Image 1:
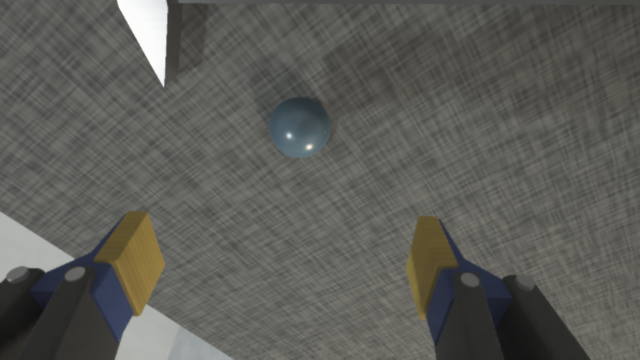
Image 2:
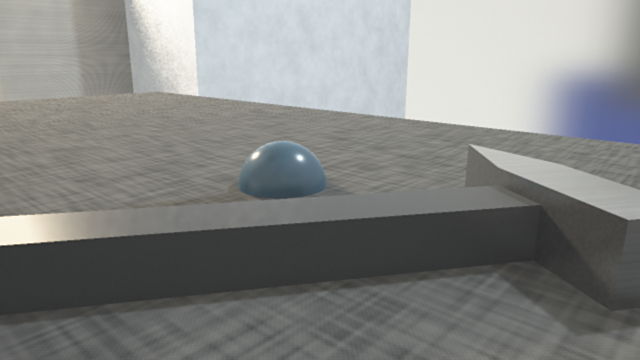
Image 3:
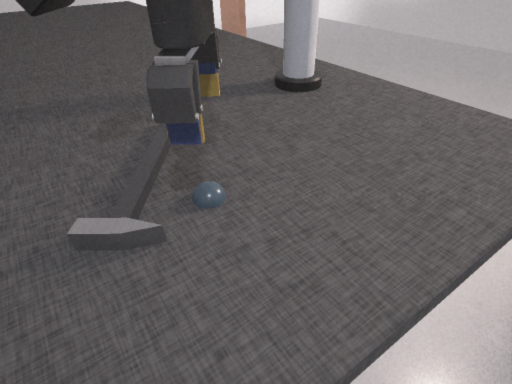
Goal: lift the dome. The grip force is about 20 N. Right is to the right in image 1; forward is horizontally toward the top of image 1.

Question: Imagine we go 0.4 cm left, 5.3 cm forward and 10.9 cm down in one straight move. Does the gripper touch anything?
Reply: Yes.
